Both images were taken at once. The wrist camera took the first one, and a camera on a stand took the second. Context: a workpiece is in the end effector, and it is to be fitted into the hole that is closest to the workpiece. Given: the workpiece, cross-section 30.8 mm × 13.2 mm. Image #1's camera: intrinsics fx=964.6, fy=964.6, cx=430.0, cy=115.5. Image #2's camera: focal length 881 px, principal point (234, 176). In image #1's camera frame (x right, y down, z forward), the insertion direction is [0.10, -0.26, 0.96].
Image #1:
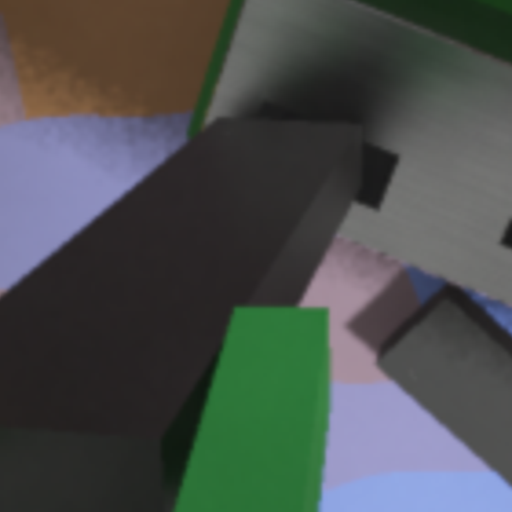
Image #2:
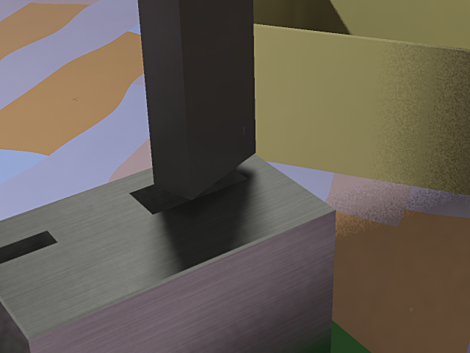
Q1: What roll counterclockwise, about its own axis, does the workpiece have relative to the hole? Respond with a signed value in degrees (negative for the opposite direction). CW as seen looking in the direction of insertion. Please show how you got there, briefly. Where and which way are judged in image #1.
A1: Across its tip, its midline runs from (217, 147) to (362, 154)
Matched to the hole, that would run from (221, 123) to (357, 178)
So it's rolled about 20° counterclockwise
=> 20

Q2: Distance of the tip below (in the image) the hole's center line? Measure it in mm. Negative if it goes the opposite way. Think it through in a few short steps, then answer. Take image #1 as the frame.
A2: Tip at (289, 151), hole at (321, 156)
Gap along the axis ≈ 3.2 mm
Pushed straight in, it lands at (293, 146)
Its miss has a component of 8.9 px up in the image
Scale that way ≈ 4.51 px/mm
Offset = 8.9 / 4.51 = 2.0 mm
=> -2.0
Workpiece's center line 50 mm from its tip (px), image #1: (213, 243)
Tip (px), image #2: (206, 168)
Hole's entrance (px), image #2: (188, 185)
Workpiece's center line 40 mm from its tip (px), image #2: (199, 37)
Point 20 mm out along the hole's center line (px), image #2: (184, 123)
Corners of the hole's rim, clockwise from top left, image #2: (128, 193), (221, 159), (247, 178), (152, 214)
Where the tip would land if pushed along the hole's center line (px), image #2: (206, 178)
